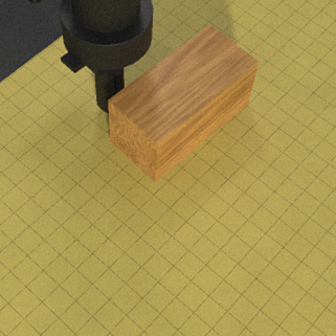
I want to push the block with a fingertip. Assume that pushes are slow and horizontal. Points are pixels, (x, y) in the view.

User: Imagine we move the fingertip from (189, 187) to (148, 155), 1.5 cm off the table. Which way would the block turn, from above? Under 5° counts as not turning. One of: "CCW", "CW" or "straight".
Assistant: CW
